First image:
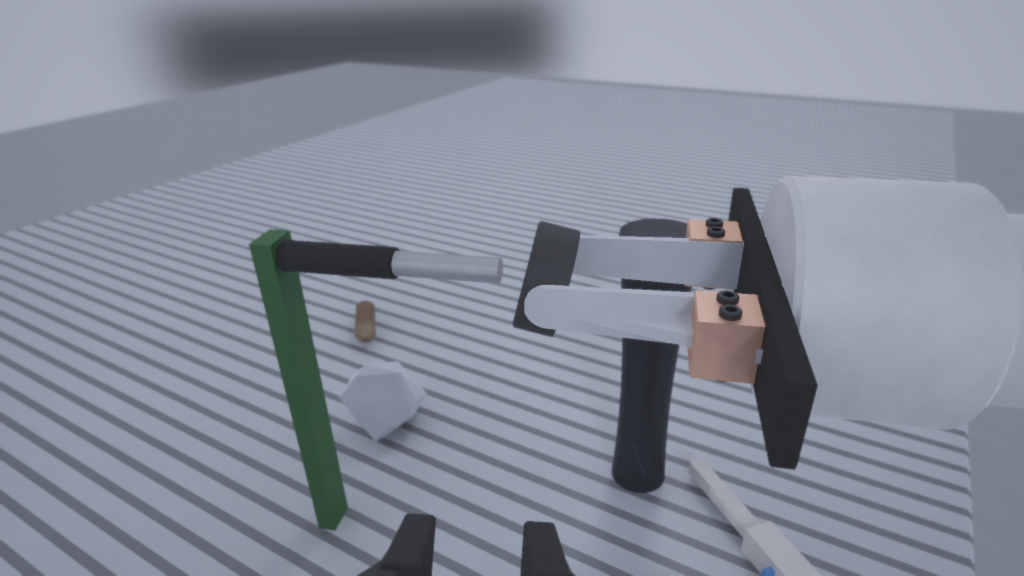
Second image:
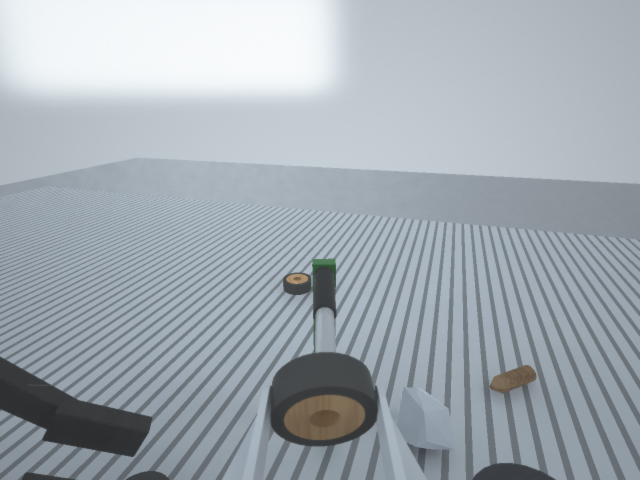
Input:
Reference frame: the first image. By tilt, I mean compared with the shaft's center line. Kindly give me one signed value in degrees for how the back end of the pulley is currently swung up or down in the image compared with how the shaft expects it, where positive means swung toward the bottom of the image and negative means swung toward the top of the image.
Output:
+10°
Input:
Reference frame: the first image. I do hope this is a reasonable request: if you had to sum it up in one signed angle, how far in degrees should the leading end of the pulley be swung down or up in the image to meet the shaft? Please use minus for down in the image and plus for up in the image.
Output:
-10°
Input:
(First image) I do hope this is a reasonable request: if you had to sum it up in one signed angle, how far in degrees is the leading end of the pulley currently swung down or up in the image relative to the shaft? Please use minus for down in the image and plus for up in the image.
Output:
+10°
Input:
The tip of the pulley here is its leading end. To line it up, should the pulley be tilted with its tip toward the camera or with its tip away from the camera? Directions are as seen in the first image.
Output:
Tilt it 10° with its tip away from the camera.
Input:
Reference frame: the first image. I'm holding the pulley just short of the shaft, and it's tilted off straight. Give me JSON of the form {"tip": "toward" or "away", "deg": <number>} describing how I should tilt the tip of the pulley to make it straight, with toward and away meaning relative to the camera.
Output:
{"tip": "away", "deg": 10}
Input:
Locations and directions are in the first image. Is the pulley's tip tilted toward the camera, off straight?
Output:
Yes.
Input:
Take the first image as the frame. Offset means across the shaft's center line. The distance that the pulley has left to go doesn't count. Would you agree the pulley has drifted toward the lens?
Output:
Yes
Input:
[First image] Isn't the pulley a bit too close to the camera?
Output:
Yes
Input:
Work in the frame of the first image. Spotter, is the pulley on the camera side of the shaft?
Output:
Yes
